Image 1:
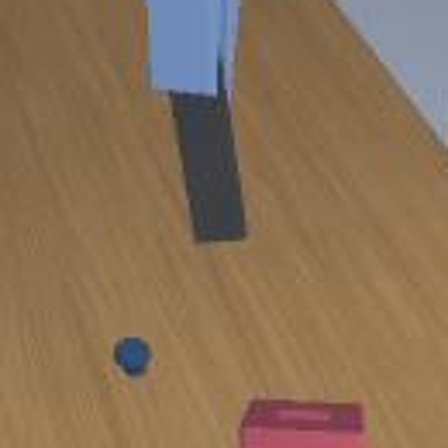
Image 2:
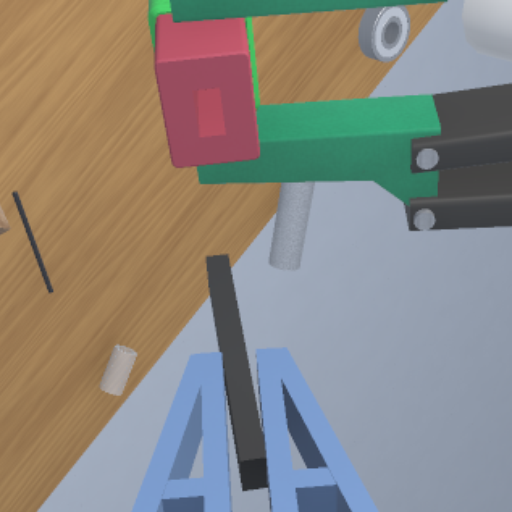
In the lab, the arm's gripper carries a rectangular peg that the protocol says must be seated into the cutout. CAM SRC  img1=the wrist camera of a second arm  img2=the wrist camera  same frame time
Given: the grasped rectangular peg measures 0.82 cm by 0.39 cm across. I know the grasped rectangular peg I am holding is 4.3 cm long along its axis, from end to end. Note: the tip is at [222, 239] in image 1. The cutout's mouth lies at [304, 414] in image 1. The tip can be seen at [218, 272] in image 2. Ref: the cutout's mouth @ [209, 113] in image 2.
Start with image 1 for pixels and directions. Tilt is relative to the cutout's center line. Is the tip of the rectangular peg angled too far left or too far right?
Too far right

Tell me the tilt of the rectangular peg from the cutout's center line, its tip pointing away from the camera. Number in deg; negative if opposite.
3

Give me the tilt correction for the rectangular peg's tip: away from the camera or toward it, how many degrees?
Toward the camera, 3°

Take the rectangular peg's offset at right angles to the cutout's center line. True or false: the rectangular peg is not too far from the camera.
False

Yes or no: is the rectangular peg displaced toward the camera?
No

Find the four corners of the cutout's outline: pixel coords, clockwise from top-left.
[280, 409], [330, 411], [330, 420], [277, 418]

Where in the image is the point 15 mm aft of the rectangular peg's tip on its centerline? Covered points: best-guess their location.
[206, 144]

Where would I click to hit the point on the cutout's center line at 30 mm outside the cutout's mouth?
[310, 243]

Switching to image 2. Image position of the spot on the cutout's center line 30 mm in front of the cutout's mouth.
[214, 198]

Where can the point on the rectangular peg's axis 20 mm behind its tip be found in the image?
[233, 358]

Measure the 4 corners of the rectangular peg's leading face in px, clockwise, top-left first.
[205, 256], [228, 253], [230, 287], [209, 290]

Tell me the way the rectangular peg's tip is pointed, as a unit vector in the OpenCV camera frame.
[-0.18, -0.78, 0.59]

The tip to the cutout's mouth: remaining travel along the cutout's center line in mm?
30 mm

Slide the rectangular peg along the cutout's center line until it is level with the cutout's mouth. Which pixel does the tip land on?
[212, 183]

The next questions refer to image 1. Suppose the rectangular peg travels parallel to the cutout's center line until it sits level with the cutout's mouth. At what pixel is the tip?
[223, 408]
